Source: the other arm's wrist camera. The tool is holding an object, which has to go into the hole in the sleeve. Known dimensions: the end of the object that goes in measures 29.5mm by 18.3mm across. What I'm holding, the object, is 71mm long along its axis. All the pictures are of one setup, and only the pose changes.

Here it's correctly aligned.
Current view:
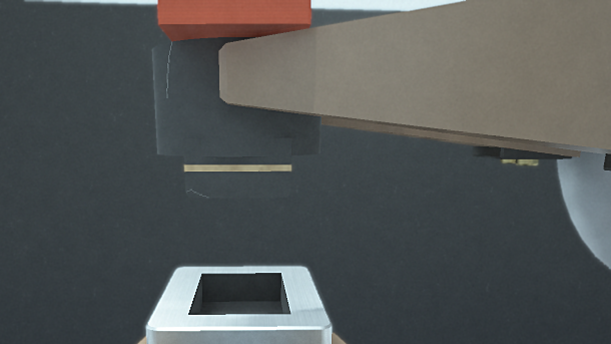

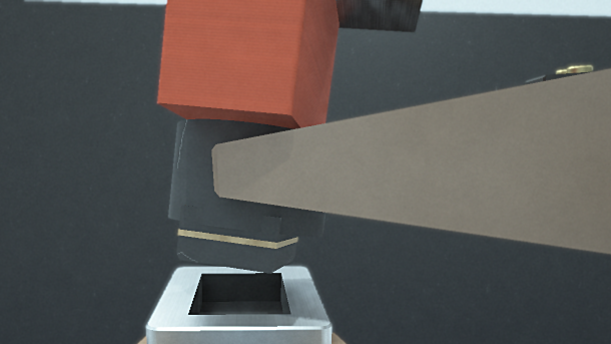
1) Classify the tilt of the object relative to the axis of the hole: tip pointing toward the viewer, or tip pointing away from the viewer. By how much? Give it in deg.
toward, 7°
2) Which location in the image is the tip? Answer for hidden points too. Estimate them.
(241, 260)
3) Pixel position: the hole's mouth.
(240, 291)
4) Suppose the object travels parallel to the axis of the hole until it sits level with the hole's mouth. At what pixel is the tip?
(242, 291)

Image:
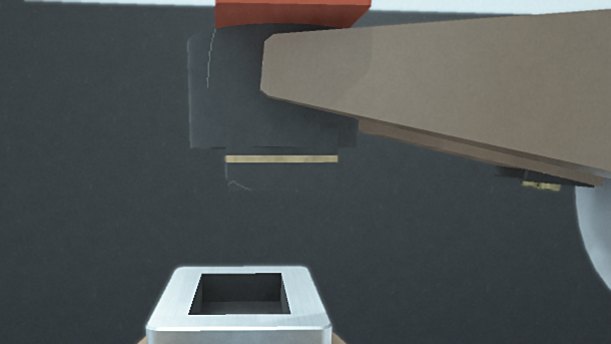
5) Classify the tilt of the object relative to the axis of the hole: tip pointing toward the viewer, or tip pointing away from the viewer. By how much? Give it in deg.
toward, 2°
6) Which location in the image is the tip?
(273, 185)
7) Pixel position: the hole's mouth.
(240, 291)
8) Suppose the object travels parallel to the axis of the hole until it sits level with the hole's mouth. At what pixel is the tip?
(272, 295)
